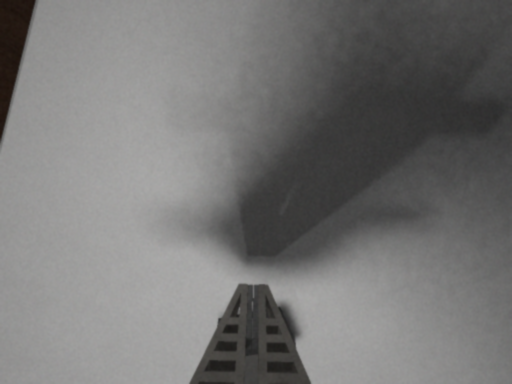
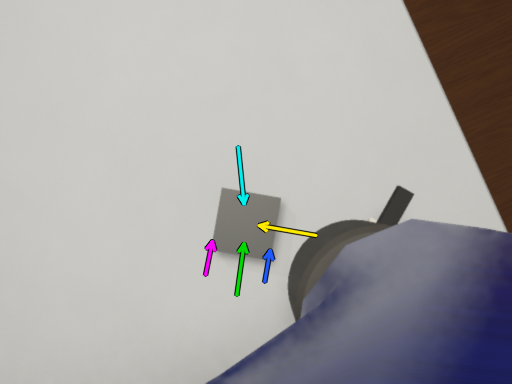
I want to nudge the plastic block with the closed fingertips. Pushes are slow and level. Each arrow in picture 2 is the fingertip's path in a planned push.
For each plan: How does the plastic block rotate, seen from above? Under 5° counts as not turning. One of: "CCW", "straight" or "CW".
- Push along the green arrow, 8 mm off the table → straight
